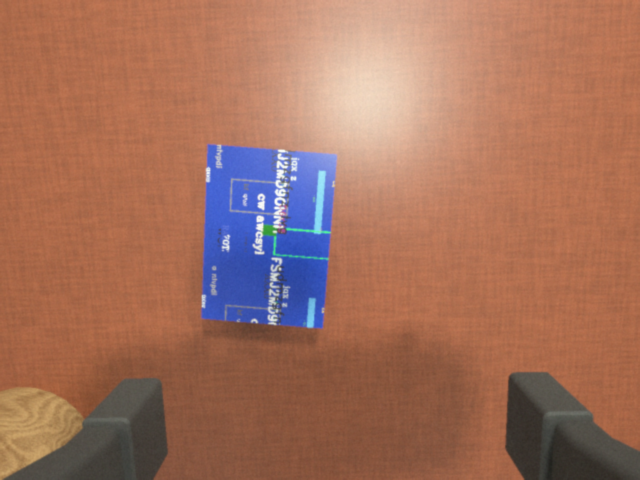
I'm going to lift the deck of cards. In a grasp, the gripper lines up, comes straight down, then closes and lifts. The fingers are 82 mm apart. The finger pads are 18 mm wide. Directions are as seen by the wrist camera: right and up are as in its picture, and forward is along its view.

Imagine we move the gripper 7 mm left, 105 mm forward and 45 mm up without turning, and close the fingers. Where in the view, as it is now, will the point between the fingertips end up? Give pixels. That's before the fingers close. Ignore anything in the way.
(311, 234)

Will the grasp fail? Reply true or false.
true

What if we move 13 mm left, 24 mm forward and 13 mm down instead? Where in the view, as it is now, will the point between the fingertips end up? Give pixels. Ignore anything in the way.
(289, 426)

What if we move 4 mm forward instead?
(335, 408)

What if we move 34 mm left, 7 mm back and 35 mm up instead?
(184, 271)

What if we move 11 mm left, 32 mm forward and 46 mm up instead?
(296, 226)

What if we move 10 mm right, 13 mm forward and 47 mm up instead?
(368, 221)

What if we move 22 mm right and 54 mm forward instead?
(390, 355)
